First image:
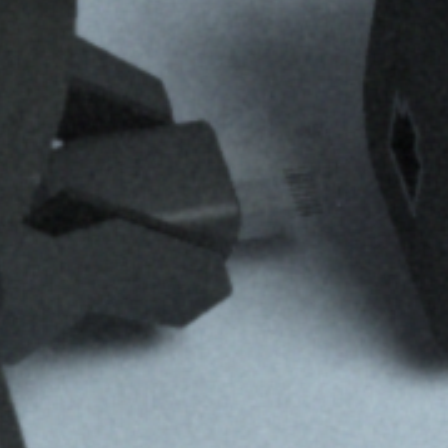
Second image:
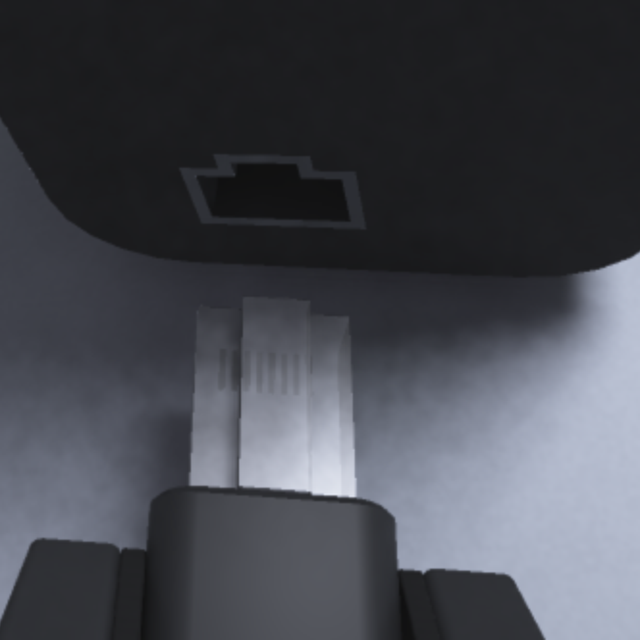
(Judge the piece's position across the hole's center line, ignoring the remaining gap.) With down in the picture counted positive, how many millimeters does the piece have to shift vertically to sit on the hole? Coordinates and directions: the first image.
-1.5 mm
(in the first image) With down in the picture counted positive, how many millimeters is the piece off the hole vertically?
1.5 mm
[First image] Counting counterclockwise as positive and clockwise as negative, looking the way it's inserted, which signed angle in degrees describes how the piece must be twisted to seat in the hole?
14°
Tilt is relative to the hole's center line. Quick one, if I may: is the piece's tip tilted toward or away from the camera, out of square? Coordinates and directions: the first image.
Away
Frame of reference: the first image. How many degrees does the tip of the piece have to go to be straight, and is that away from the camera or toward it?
6°, toward the camera
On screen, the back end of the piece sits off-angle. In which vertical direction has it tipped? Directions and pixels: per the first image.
Down
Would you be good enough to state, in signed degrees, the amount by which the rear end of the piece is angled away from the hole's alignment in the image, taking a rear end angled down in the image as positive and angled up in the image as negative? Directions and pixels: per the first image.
+3°
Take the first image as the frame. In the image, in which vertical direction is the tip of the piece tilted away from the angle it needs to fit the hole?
Up
